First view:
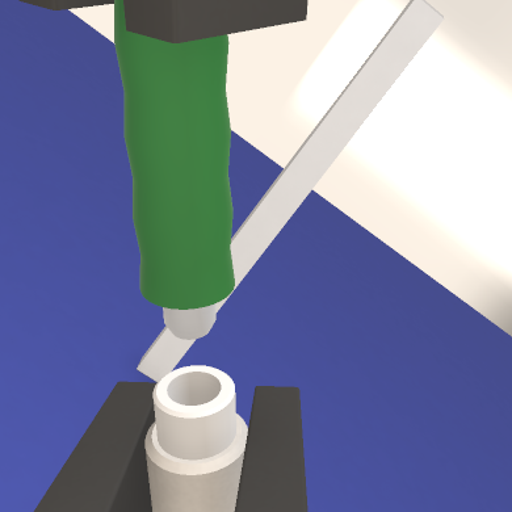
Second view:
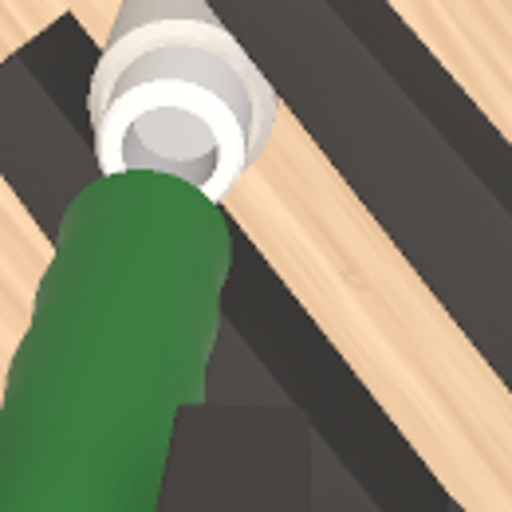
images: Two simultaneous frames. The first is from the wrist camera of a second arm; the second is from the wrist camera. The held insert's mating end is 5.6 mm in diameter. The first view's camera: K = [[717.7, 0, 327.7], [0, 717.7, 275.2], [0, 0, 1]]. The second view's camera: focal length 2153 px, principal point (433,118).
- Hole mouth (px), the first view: (194,388)
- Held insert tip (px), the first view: (190,328)
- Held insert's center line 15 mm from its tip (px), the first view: (182,204)
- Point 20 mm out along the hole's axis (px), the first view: (184,235)
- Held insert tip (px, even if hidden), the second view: (155,206)
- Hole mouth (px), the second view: (170,151)
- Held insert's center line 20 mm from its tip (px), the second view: (111,369)
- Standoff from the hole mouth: 8.4 mm
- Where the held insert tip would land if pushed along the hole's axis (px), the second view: (170,151)
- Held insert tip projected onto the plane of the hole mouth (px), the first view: (194,388)
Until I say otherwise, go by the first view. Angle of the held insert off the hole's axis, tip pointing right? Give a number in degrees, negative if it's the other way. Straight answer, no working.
0
